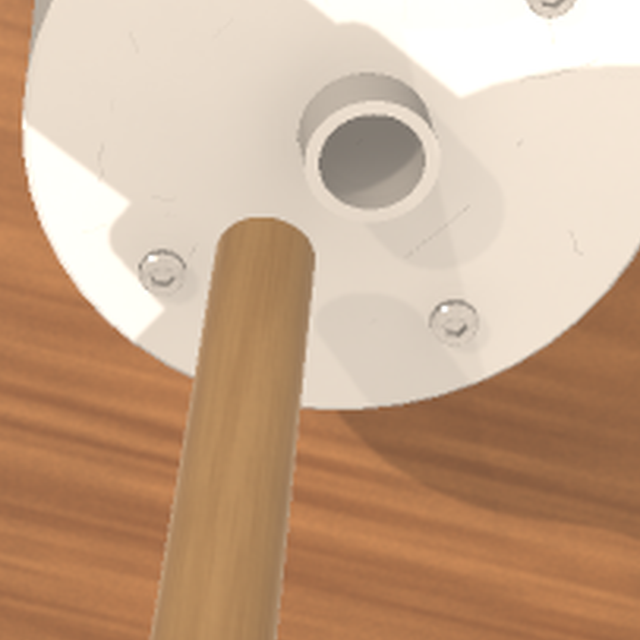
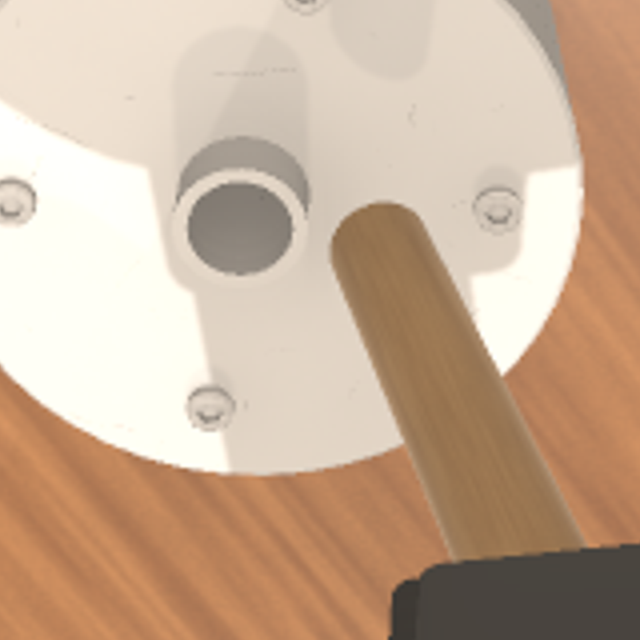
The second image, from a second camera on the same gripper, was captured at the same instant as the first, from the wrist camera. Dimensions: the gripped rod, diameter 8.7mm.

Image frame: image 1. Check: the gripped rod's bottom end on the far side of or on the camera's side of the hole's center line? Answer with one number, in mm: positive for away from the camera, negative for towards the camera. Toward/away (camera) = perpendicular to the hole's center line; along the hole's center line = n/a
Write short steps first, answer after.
Image 1: tip at (265, 256), hole at (371, 162)
Image 2: tip at (379, 247), hole at (240, 229)
Let g be the gap along the axis, d the offset away from image 1's camera, and s the offset to the right in image 1
s ≈ -10.6 mm
In image 1 it looks 5.9 mm out along the axis: 0.45 g + 0.89 d + 0.06 s = 5.9
In image 2 it looks 0.5 mm out along the axis: 0.5 g - 0.8 d - 0.34 s = 0.5
Solving: g = 3.1 mm, d = 5.8 mm
Answer: 5.8
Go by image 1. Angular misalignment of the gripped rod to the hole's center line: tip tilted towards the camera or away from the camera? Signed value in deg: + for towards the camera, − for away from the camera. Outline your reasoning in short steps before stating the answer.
Tip at (265, 256)
30 mm back along its center line: (232, 499)
If it were straight, that would be at (290, 452)
The difference has a component of 43.3 px away from the camera
At about 11.25 px/mm, that's 43.3 / 11.25 = 3.8 mm
Its rear end leans asin(3.8 / 30) = 7° that way, so its tip points towards the camera
Answer: 7
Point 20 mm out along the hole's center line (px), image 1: (400, 275)
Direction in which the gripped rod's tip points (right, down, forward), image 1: [0.19, -0.53, 0.82]
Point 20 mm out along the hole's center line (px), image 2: (226, 356)
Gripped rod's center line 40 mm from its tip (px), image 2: (504, 520)
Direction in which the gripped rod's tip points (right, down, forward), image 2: [-0.25, -0.32, 0.92]
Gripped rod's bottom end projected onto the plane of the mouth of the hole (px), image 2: (378, 230)
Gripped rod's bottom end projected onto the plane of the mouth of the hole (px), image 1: (263, 240)
